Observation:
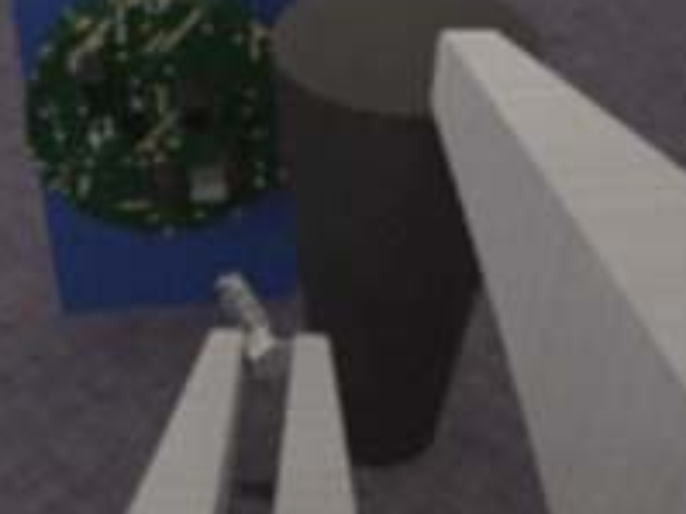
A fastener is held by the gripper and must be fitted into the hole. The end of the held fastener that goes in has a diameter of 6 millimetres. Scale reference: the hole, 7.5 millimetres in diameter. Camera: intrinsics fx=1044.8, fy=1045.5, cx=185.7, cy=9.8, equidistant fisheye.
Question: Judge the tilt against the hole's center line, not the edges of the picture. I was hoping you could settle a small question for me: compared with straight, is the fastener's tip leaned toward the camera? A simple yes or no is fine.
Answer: No
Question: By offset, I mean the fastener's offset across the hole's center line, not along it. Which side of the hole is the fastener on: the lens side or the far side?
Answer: the far side
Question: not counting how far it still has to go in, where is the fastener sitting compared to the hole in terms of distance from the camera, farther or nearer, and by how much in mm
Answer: farther, 5.1 mm
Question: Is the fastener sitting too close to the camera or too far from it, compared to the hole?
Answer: Too far
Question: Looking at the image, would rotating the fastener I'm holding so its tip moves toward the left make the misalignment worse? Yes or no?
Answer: Yes
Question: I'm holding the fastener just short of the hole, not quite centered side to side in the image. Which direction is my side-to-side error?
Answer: Rightward.
